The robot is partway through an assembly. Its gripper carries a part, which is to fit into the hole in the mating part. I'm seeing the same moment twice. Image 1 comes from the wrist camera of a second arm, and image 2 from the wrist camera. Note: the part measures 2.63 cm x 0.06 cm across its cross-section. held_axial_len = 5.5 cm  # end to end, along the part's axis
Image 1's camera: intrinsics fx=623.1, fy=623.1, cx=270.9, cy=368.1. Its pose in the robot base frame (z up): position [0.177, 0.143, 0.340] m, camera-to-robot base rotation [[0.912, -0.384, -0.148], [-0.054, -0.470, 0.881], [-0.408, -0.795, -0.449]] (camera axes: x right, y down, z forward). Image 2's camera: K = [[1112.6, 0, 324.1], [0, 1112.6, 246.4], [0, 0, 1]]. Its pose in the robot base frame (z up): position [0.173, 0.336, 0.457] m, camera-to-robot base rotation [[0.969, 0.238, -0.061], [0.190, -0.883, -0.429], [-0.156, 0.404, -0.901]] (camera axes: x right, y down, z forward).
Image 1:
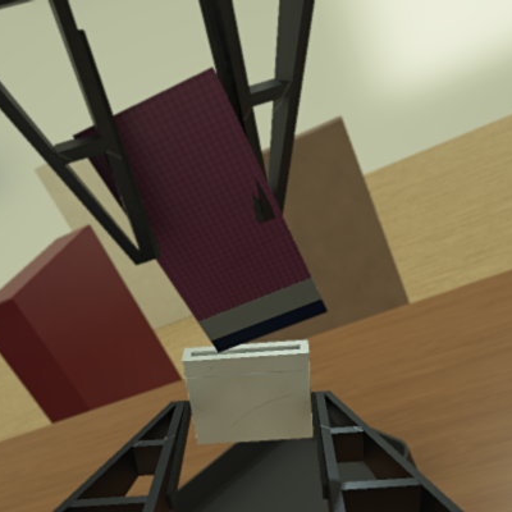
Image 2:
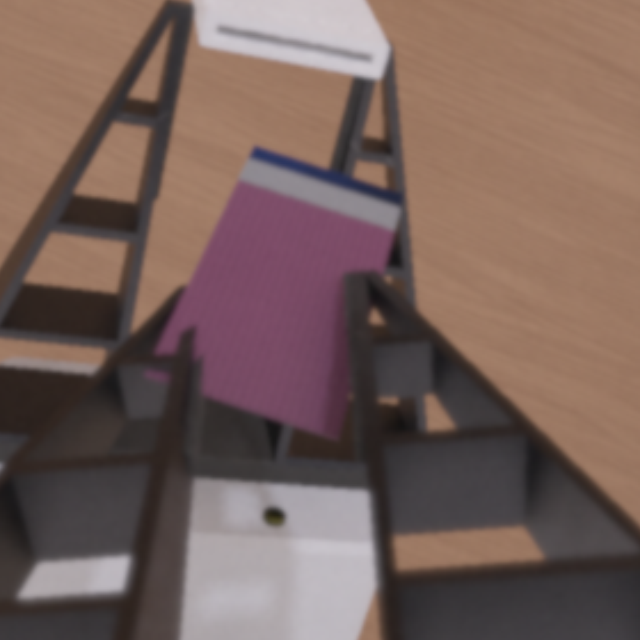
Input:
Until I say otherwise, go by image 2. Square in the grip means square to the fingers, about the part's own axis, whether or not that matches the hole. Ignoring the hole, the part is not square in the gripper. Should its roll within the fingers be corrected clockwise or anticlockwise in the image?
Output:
Anticlockwise
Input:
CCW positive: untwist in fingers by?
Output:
+18°
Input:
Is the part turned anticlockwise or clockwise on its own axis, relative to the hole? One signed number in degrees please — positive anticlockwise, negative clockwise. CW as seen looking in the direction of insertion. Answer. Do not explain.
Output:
1
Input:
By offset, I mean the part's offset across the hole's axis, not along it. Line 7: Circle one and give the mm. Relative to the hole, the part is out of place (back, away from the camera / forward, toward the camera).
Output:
Back, away from the camera, 17.0 mm
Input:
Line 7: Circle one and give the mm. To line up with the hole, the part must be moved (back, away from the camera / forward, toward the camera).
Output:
Forward, toward the camera, 17.0 mm
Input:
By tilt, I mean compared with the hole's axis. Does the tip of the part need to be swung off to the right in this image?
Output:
No.
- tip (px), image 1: [271, 332]
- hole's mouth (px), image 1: [245, 350]
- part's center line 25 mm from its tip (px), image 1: [221, 244]
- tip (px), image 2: [329, 170]
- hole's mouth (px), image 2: [296, 45]
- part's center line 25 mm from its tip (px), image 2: [294, 263]
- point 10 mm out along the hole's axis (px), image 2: [304, 69]
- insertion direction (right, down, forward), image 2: [-0.16, -0.54, 0.83]
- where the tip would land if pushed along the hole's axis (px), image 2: [316, 133]
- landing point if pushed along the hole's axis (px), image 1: [276, 383]
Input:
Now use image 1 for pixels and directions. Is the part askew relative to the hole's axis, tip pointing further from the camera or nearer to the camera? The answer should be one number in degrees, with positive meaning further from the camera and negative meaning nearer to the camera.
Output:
10
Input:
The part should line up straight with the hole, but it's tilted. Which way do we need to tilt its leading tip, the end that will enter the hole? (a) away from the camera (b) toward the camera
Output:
b
